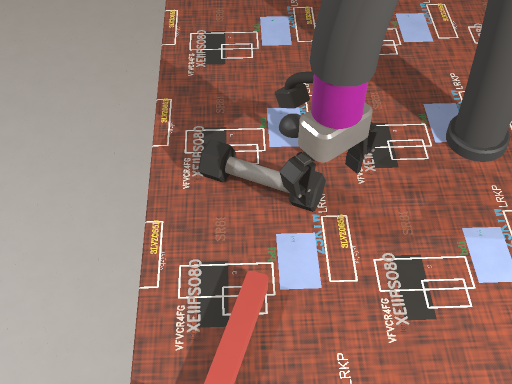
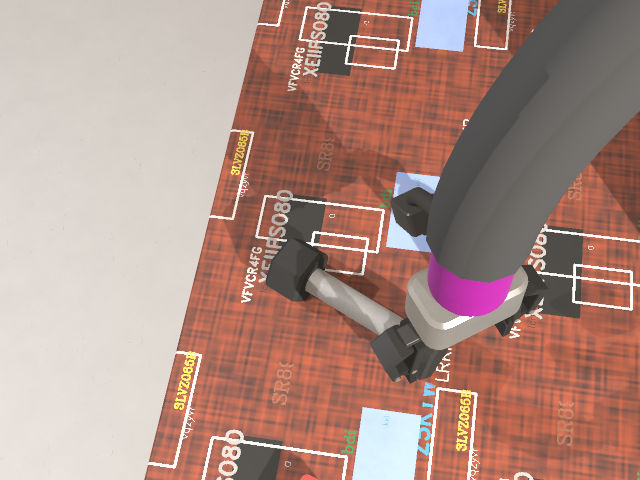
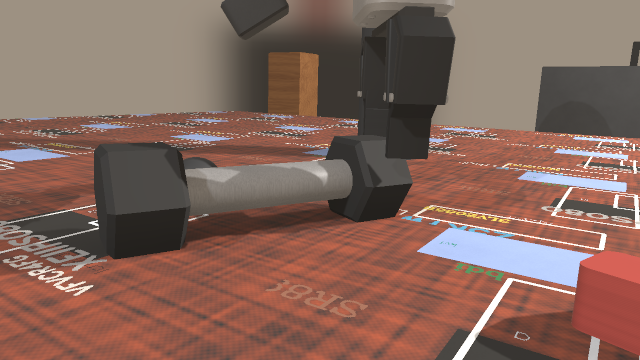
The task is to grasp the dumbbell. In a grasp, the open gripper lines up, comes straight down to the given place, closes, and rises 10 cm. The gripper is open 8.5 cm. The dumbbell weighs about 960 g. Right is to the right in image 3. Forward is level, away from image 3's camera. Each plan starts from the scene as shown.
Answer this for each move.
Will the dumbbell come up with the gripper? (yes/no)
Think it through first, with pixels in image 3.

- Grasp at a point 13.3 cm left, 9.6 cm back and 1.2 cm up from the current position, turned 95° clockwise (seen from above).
Open fingertips: (44, 138) and (226, 144)
Their height above the table: 5.3 cm
Way in: clear.
Between the pads: nothing. They close 0.3 cm short of it.
Answer: no

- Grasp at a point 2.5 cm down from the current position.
Open fingertips: (377, 172) and (402, 199)
Their height above the table: 1.6 cm
Way in: a finger hits the dumbbell at (384, 175).
Answer: no
